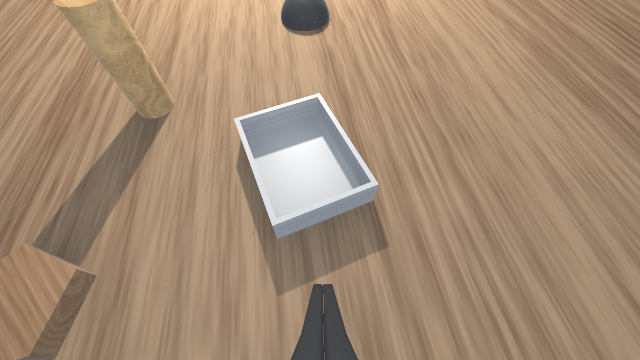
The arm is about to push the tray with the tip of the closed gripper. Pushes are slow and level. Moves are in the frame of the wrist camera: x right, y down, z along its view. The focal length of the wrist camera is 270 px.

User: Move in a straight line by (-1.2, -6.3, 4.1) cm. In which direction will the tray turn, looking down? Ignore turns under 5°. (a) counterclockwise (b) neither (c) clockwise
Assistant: b

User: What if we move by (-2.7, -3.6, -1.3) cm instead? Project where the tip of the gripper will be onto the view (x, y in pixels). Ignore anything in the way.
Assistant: (276, 241)
